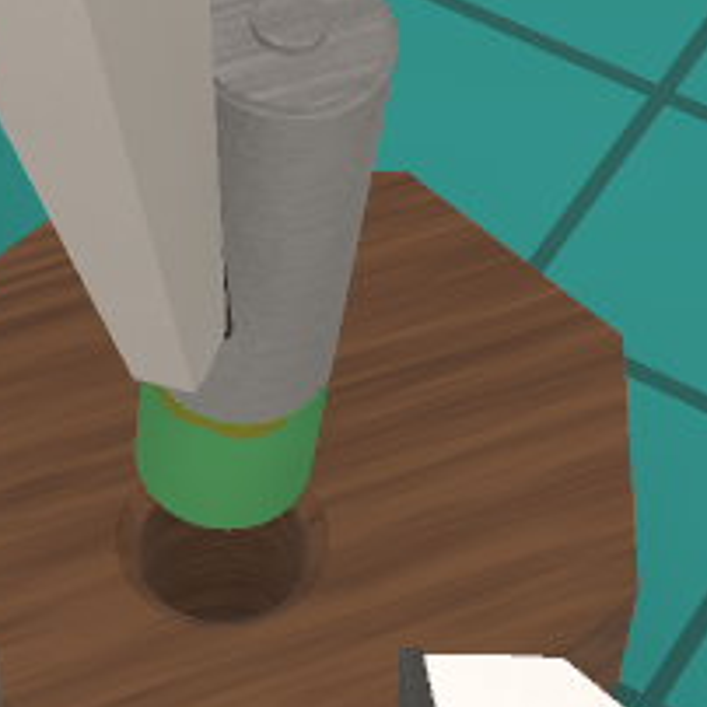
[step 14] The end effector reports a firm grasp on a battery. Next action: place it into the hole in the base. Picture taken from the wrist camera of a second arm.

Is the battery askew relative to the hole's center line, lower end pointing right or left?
left
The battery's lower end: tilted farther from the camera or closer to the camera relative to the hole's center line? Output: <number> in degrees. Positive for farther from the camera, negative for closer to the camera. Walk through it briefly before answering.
If it were straight, the battery would be seen about 36° from end-on
It's seen about 34° from end-on
Its upper end leans 36 - 34 = 2° closer to the camera, so its lower end points farther from the camera
=> +2
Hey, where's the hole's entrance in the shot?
[222, 537]
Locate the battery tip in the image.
[222, 456]
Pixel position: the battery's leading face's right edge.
[310, 459]
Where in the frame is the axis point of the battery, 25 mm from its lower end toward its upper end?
[252, 266]
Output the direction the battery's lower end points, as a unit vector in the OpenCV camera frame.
[-0.08, 0.46, 0.89]
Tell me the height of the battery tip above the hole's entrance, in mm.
11.5
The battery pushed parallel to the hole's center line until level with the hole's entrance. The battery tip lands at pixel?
[224, 537]
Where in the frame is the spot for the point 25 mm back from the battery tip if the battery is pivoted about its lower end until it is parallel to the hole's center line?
[219, 253]
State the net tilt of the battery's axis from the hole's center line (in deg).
6
